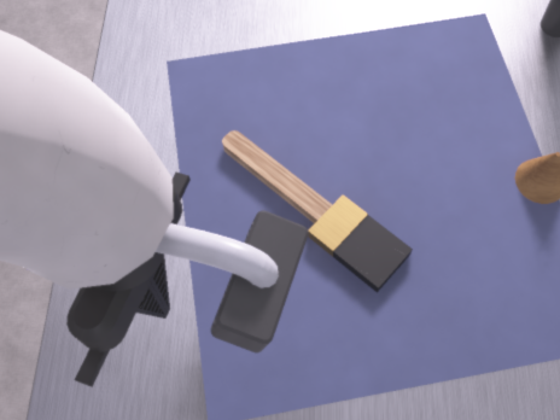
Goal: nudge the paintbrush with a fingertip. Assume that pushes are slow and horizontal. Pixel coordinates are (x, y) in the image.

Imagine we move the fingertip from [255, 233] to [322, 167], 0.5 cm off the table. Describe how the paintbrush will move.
It slides, and turns clockwise by about 30° (seen from above).
